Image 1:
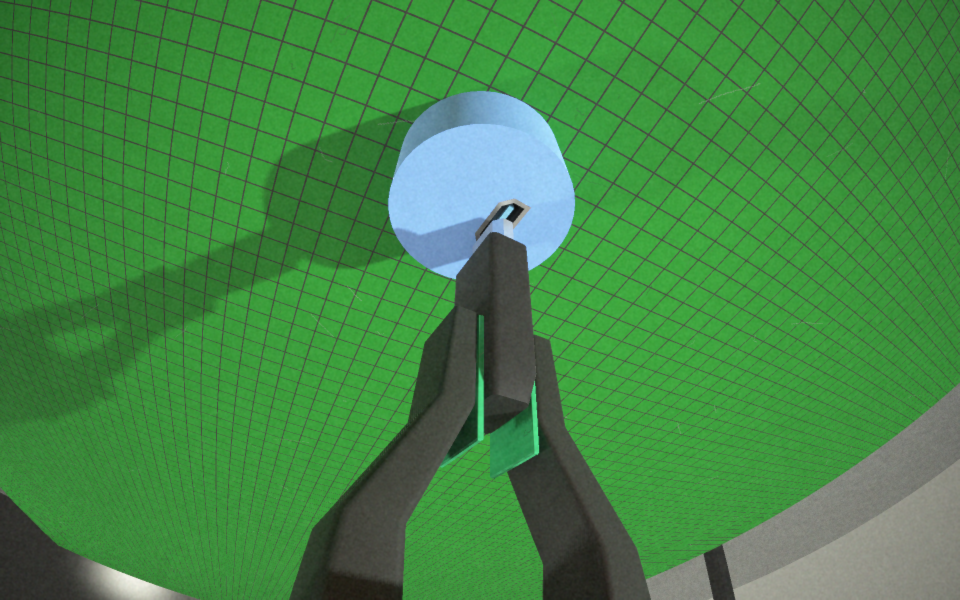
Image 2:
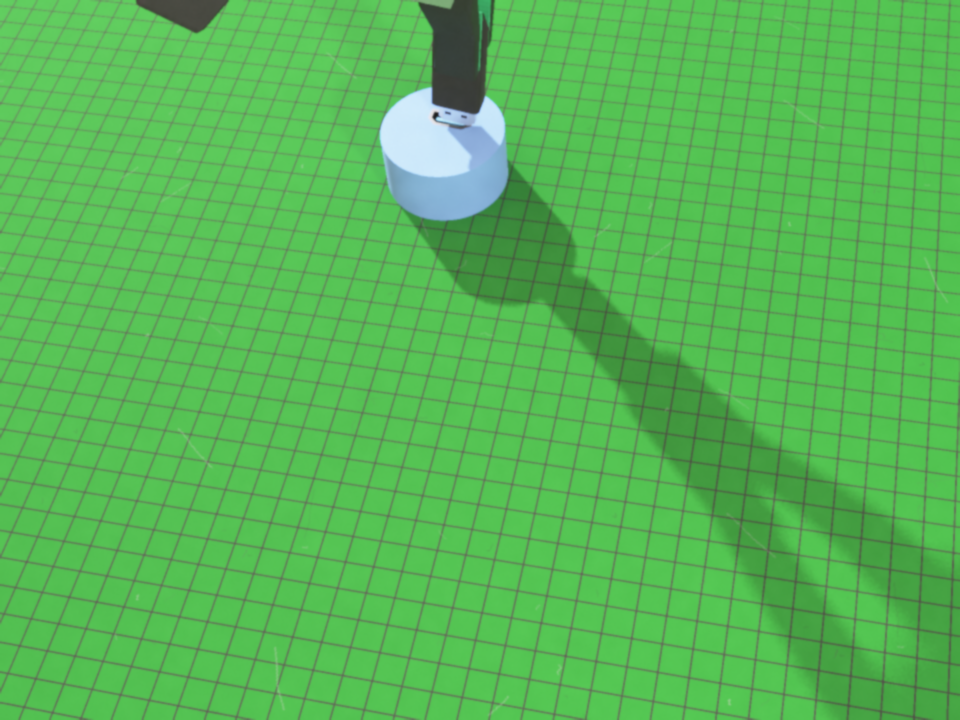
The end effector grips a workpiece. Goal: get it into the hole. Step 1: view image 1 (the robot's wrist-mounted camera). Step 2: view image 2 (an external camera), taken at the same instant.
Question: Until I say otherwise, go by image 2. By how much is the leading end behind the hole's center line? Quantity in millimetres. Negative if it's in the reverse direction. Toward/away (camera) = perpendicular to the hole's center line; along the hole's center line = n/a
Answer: -2.0

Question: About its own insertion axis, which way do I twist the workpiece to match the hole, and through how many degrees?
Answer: Clockwise, through 3 degrees.

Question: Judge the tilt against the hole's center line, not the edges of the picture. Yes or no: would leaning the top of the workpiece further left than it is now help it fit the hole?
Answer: yes

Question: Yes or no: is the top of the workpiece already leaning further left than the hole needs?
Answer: no

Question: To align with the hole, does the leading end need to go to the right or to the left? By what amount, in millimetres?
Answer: left, 2.5 mm

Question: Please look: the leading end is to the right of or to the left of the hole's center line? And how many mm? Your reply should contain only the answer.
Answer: right, 2.5 mm

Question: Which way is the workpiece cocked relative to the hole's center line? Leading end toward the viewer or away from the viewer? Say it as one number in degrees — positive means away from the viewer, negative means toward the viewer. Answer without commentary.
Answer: 1
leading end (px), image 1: [490, 236]
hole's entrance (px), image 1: [499, 224]
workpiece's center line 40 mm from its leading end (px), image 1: [490, 371]
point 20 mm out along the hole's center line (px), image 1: [503, 275]
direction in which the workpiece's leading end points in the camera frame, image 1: [0.01, -0.75, 0.66]
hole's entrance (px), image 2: [450, 119]
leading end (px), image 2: [457, 118]
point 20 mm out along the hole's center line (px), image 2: [446, 80]
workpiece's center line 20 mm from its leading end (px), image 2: [458, 79]
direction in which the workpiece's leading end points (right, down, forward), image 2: [-0.04, 0.57, 0.82]
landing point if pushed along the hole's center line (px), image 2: [457, 122]
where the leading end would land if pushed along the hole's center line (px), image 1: [489, 232]

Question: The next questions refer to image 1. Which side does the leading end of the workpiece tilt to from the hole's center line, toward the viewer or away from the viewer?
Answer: toward

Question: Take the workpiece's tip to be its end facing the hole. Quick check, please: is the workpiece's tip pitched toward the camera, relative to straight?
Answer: Yes
